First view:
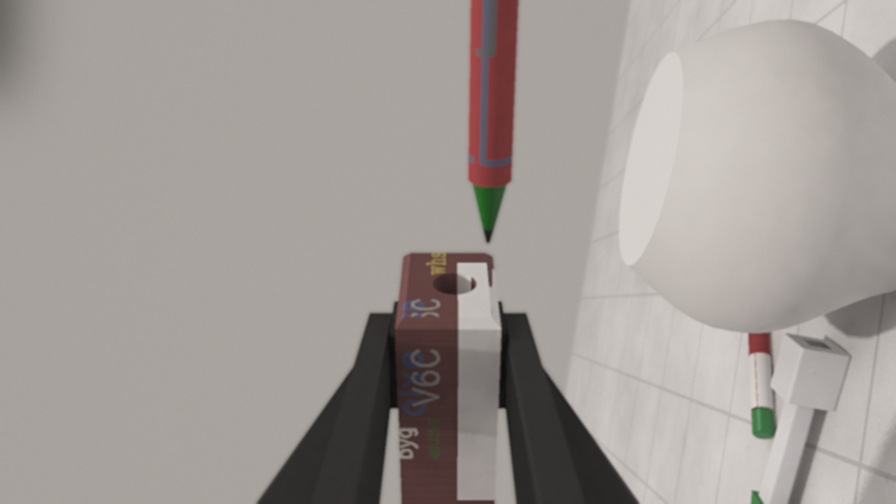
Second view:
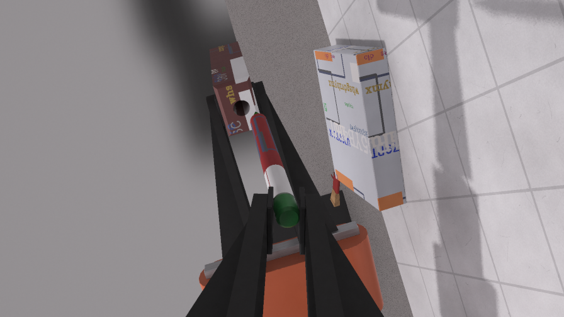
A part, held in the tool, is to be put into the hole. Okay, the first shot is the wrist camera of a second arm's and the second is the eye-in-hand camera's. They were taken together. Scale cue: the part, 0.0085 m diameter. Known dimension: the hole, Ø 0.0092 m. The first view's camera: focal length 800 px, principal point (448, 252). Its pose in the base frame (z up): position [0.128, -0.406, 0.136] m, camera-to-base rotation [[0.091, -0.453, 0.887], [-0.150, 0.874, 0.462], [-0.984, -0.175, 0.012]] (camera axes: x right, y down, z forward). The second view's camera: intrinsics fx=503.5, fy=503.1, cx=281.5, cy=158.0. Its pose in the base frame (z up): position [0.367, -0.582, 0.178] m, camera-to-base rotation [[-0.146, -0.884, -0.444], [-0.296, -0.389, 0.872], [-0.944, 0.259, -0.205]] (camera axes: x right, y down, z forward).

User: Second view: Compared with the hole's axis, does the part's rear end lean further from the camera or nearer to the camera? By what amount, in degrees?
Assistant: Nearer, 0.8°
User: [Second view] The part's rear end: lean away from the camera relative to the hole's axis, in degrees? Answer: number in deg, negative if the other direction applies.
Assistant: -0.8
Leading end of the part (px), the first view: (488, 242)
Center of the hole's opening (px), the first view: (454, 283)
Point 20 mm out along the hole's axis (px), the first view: (454, 194)
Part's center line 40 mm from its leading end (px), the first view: (493, 40)
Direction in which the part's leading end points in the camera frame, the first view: [0.00, 0.90, 0.44]
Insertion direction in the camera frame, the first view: [0.00, 0.89, 0.45]
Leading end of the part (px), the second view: (255, 112)
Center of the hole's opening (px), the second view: (241, 108)
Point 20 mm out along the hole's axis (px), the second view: (244, 121)
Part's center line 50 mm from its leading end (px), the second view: (267, 149)
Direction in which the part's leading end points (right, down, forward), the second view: [-0.15, -0.41, 0.90]
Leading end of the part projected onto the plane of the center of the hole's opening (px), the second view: (253, 106)
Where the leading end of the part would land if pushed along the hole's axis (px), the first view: (486, 285)
